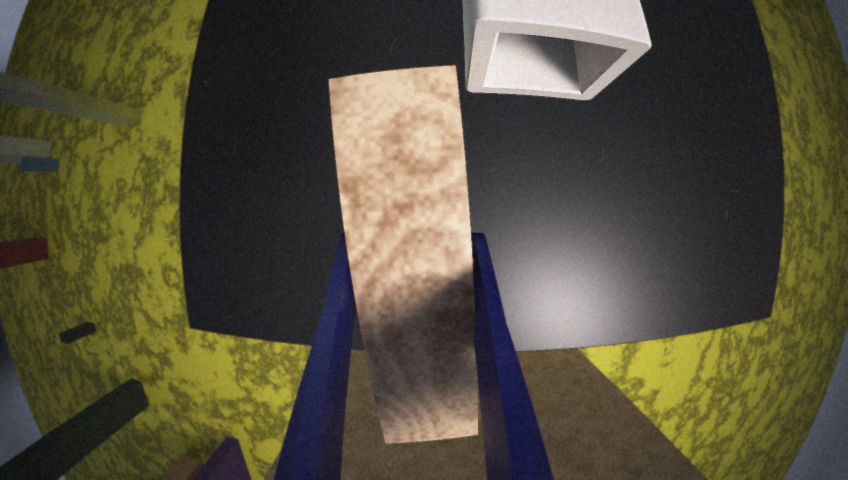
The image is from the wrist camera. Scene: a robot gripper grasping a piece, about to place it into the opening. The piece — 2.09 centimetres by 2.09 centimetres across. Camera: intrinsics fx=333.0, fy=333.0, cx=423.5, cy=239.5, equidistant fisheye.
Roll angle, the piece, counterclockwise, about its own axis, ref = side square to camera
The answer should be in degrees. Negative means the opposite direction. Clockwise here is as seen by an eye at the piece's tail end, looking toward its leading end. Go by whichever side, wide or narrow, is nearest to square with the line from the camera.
1
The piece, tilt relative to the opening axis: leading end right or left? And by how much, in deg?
Left, 4°
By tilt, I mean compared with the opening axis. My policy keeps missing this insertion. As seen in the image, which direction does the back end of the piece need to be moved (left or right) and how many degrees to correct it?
Left, 4 degrees
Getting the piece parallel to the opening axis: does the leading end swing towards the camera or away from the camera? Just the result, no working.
Away
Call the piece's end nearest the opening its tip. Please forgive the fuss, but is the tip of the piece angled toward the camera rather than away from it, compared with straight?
Yes
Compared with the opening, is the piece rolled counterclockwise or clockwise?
Clockwise
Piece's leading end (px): [394, 85]
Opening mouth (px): [548, 68]
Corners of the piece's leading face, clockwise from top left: [328, 79], [455, 65], [443, 92], [350, 102]
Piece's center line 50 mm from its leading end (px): [419, 327]
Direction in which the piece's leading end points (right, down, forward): [-0.09, -0.97, -0.22]
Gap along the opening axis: 5.1 mm
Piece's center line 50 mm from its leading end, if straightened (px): [392, 344]
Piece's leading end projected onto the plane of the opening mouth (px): [395, 62]
